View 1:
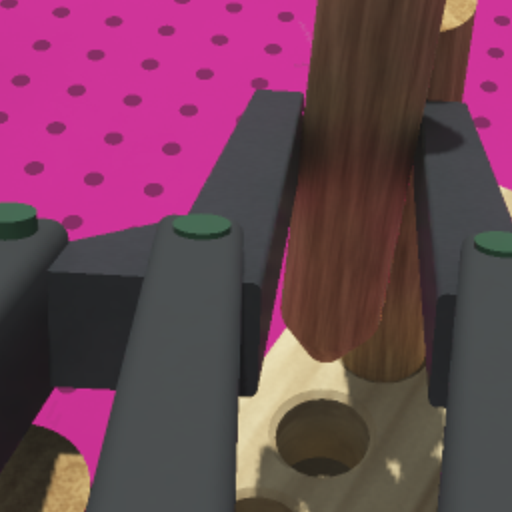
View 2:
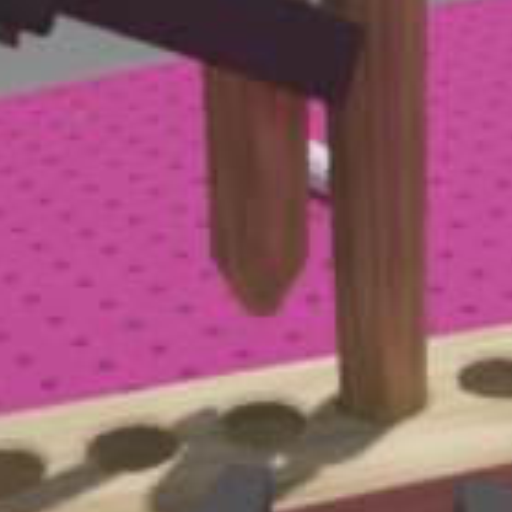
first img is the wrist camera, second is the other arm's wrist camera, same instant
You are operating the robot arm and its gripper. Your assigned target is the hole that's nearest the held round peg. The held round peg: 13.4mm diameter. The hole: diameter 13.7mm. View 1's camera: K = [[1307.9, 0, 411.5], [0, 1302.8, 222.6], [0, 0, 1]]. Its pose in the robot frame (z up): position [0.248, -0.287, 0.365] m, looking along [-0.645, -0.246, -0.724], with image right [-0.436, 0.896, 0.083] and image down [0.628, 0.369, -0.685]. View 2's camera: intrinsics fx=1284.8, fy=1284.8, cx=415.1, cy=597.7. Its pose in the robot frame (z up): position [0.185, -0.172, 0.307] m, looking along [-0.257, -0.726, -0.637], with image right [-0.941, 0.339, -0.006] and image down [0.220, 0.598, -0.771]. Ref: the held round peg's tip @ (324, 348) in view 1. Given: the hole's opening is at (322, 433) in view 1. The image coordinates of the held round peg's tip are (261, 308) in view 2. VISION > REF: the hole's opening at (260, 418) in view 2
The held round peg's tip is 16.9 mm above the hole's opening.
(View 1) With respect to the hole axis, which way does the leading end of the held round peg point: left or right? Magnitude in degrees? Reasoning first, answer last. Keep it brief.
Leading end at (324, 348)
50 mm back along its center line: (371, 61)
If it were straight, that would be at (340, 65)
The difference has a component of 30.4 px right
At about 9.19 px/mm, that's 30.4 / 9.19 = 3.3 mm
Its rear end leans asin(3.3 / 50) = 4° that way, so its leading end points left
Answer: Left, 4°
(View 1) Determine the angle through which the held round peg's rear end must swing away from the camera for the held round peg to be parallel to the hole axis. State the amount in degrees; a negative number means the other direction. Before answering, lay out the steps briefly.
If it were straight, the held round peg would be seen about 38° from end-on
It's seen about 39° from end-on
Its rear end leans 39 - 38 = 1° away from the camera, so its leading end points towards the camera
Answer: -1
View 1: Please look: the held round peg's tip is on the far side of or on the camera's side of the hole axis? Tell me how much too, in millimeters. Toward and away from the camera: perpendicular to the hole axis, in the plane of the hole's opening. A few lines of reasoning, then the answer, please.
View 1: leading end at (324, 348), hole at (322, 433)
View 2: leading end at (261, 308), hole at (260, 418)
Let g be the gap along the axis, d the offset away from view 1's camera, and s the offset to the right in view 1
s ≈ -0.4 mm
In view 1 it looks 11.4 mm out along the axis: 0.56 g + 0.83 d = 11.4
In view 2 it looks 15.3 mm out along the axis: 0.85 g + 0.32 d - 0.41 s = 15.3
Solving: g = 16.9 mm, d = 2.3 mm
Answer: Far side, 2.3 mm
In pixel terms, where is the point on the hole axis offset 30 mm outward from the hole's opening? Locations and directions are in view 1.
(330, 300)
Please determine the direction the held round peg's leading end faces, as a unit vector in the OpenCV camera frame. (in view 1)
[-0.15, 0.70, 0.70]
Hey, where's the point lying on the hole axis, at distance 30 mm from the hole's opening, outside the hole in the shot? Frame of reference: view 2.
(241, 224)
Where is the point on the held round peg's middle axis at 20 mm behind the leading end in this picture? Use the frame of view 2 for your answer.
(258, 170)
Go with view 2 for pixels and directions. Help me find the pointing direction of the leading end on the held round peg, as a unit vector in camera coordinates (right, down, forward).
[-0.06, 0.75, 0.66]
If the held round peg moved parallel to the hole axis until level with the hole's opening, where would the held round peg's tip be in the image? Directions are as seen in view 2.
(270, 411)
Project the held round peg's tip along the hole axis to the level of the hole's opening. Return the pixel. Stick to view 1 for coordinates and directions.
(320, 419)
